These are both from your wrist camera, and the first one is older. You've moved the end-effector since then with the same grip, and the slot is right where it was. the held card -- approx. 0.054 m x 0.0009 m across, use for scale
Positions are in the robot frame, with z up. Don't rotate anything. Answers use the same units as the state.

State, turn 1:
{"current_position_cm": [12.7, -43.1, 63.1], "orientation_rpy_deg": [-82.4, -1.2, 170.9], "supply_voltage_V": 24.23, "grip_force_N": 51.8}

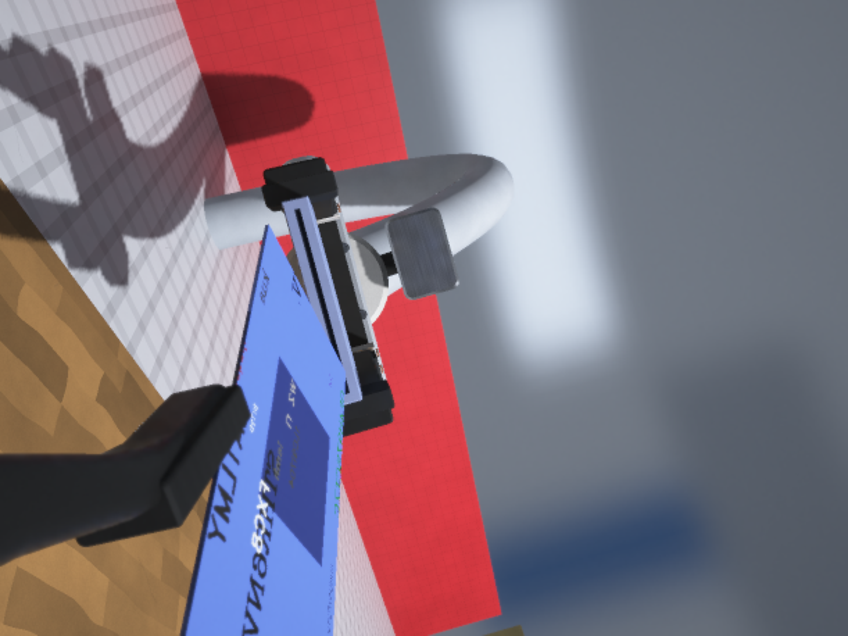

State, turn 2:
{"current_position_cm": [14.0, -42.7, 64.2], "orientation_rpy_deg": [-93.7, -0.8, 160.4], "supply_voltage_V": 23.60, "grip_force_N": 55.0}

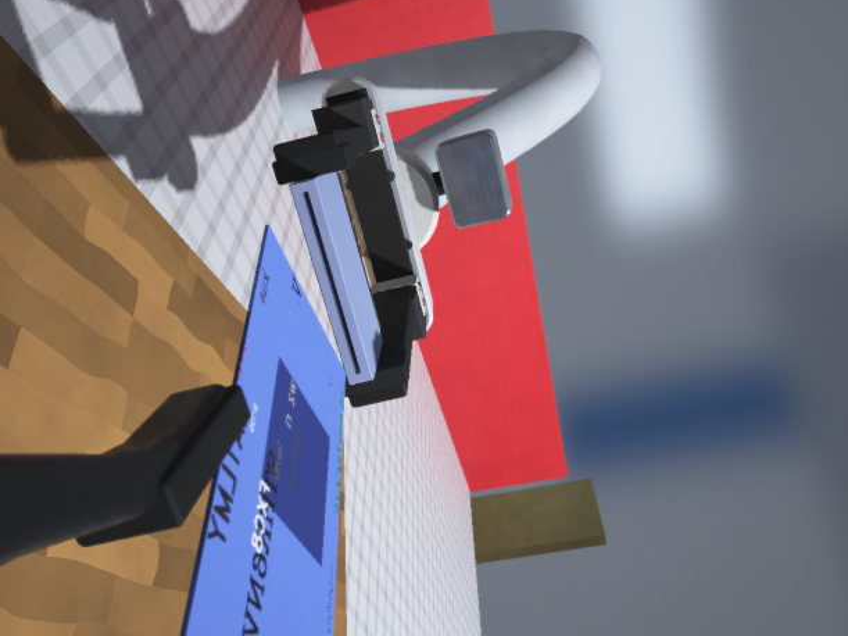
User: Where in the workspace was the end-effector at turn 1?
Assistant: [12.7, -43.1, 63.1]
